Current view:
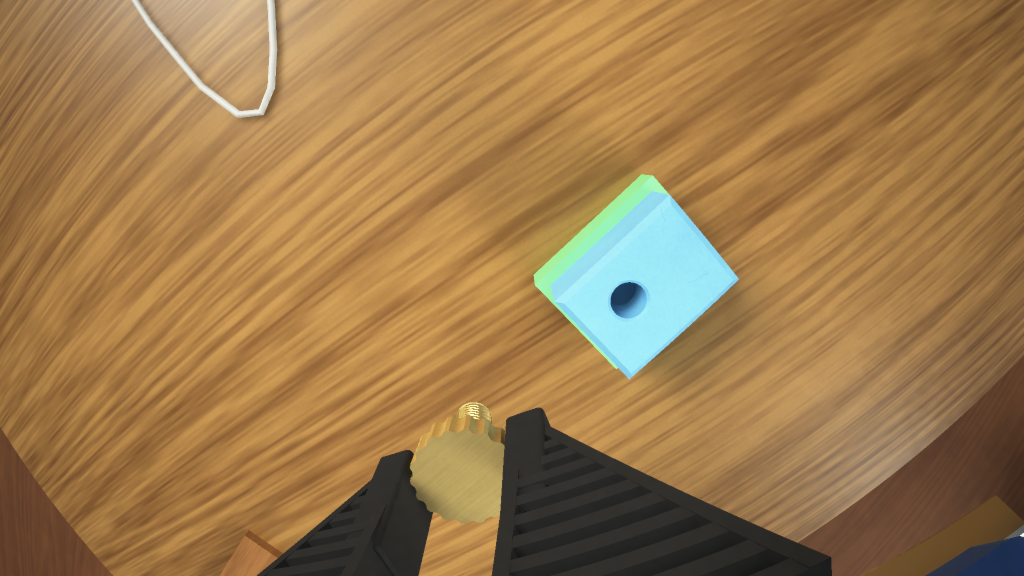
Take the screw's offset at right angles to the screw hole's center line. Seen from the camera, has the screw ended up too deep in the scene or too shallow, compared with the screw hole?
Too deep
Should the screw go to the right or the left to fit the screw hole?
It should go to the right.
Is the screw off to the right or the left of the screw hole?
It's off to the left.
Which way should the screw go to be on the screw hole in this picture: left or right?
right
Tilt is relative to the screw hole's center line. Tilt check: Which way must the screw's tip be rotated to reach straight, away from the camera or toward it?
The tip must be rotated 2.8° toward the camera.
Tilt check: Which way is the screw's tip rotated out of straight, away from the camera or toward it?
The tip is rotated 2.8° away from the camera.
